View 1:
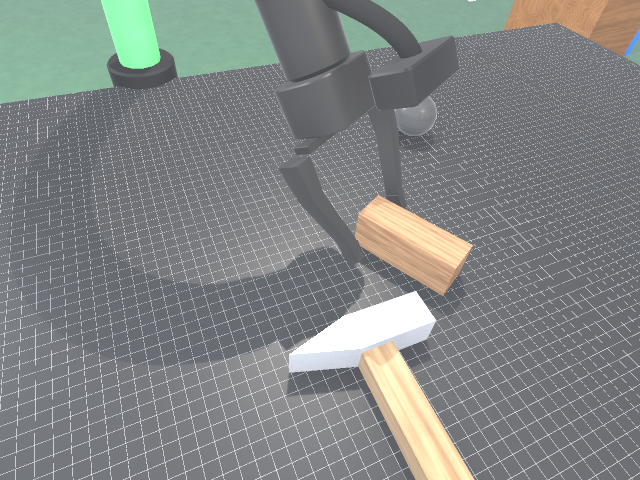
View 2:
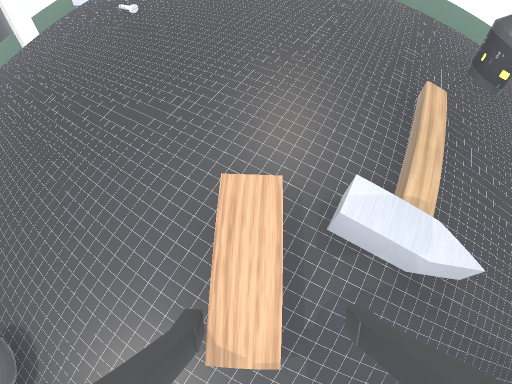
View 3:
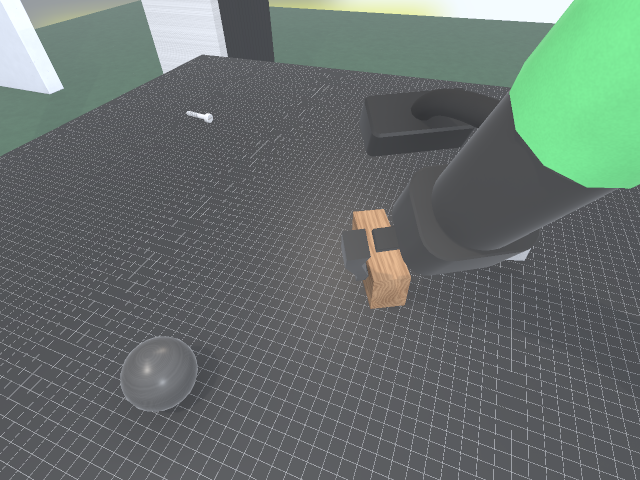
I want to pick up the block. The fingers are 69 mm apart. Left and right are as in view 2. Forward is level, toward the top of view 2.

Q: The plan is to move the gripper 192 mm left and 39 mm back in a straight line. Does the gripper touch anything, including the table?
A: Yes.
